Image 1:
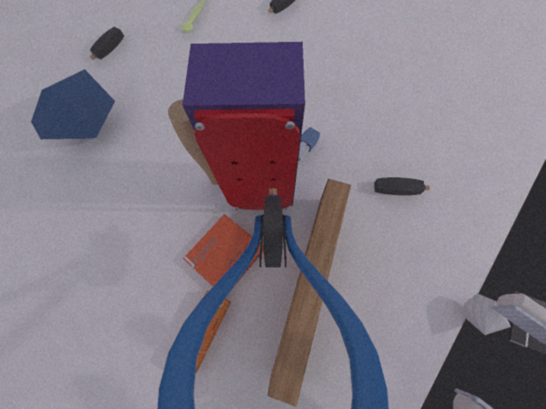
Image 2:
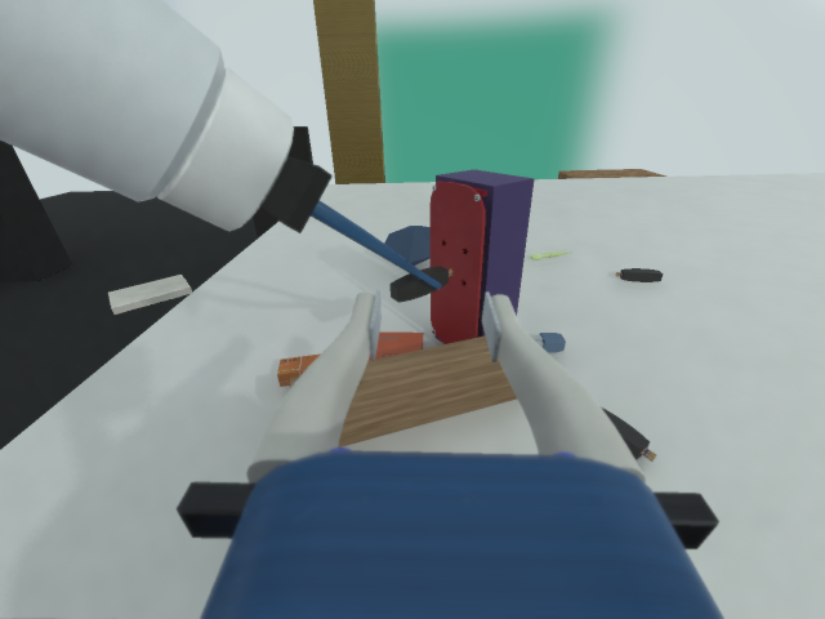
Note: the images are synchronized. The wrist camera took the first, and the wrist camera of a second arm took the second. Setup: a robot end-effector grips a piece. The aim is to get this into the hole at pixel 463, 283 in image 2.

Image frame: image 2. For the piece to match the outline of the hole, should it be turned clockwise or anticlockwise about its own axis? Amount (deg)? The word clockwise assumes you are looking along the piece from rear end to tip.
Hard to tell from this view: somewhere between 16.0 degrees clockwise and 30.0 degrees anticlockwise. I'd look again from closer, or from another side.
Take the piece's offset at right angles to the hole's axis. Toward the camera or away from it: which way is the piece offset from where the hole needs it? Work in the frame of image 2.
Toward
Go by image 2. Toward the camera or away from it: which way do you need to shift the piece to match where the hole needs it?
Away
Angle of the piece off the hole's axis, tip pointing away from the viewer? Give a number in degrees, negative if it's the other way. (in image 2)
-0.8
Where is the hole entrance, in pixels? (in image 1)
(273, 179)
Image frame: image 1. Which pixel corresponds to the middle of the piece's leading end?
(273, 189)
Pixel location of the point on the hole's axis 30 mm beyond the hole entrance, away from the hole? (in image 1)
(273, 222)
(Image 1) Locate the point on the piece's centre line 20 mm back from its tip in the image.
(273, 220)
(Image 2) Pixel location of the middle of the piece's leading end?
(451, 271)
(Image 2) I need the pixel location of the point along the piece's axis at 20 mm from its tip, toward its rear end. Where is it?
(428, 280)
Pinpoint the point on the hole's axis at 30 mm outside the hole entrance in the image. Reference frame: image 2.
(430, 294)
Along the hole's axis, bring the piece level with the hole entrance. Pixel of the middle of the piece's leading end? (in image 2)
(464, 267)
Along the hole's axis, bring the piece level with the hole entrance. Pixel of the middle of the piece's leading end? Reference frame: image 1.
(273, 171)
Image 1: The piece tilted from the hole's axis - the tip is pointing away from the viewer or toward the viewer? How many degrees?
1.8 degrees toward
